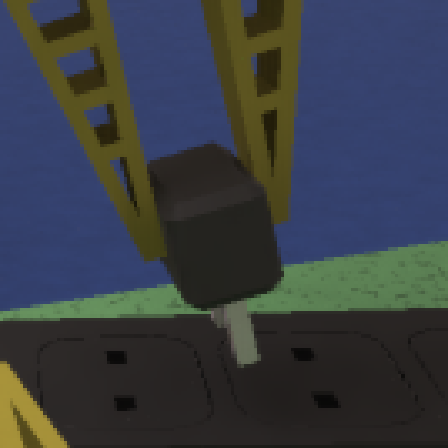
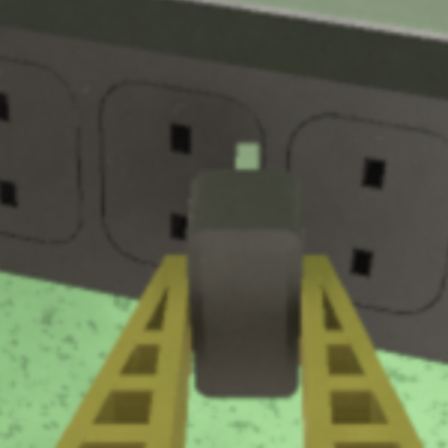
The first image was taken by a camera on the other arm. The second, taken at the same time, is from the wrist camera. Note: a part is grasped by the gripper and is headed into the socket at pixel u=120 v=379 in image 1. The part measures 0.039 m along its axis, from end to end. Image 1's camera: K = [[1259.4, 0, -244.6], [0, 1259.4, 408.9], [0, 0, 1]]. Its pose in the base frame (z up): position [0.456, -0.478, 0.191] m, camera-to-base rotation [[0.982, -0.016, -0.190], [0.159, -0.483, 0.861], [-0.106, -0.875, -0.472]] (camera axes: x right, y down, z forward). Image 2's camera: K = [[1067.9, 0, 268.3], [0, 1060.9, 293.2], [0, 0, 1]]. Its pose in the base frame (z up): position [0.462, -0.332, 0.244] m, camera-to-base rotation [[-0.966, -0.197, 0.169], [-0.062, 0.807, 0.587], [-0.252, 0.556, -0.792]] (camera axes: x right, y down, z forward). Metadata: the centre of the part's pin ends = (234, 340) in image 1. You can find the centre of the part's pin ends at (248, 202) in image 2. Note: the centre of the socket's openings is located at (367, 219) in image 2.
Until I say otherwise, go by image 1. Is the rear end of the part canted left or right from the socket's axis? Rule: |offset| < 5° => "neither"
left

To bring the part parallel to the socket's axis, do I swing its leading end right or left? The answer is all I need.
left
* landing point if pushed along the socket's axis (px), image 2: (264, 174)
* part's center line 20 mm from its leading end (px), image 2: (247, 263)

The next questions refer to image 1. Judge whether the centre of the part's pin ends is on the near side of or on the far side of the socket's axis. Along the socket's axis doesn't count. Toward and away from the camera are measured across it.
near side

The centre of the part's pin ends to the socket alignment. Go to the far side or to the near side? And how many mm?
far side, 2.9 mm
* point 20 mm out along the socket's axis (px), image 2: (349, 270)
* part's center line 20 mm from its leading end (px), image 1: (214, 255)

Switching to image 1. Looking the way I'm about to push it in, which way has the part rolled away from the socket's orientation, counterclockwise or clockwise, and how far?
Counterclockwise, 3°.

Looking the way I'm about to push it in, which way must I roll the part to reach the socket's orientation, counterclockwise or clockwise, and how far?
Clockwise, 3°.
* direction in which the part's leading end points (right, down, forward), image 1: [0.34, 0.87, 0.36]

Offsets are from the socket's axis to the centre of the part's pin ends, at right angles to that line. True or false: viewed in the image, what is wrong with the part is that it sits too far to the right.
True

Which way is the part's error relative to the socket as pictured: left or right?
Right
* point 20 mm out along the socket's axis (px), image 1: (123, 298)
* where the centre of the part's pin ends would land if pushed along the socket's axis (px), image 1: (230, 390)
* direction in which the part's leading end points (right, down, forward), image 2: [0.00, -0.64, 0.77]
